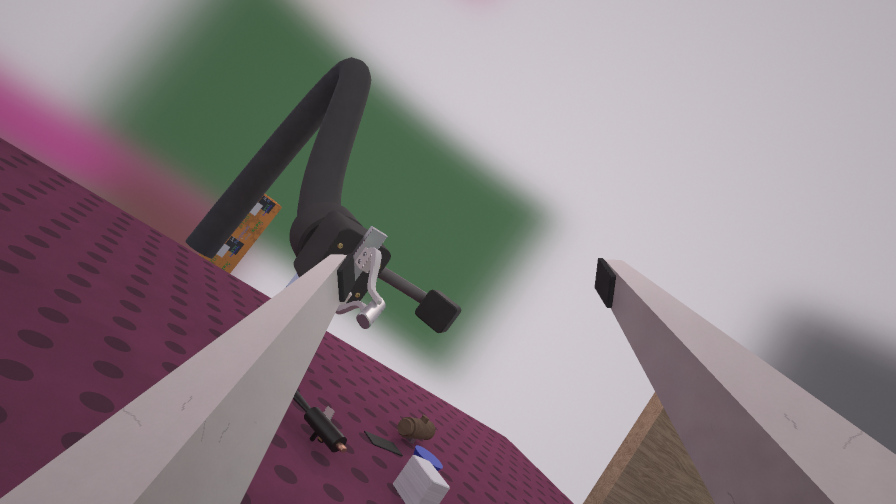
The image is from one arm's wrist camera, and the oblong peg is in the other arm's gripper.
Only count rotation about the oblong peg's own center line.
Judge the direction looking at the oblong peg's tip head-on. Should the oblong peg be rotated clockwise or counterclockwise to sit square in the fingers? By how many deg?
21° counterclockwise
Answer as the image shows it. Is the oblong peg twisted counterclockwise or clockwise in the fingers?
Clockwise
